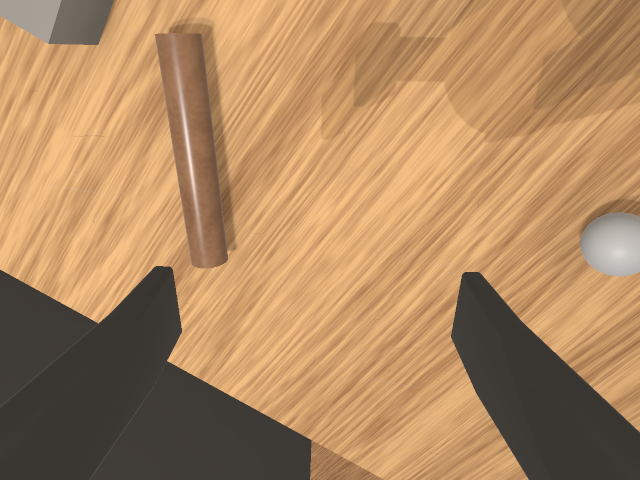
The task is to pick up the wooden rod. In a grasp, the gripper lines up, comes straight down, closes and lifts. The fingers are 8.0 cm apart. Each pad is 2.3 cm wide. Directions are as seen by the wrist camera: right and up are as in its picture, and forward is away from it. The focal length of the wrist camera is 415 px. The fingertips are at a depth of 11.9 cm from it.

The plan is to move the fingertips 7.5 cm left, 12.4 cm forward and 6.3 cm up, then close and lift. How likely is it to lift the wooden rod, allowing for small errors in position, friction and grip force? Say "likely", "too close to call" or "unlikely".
too close to call
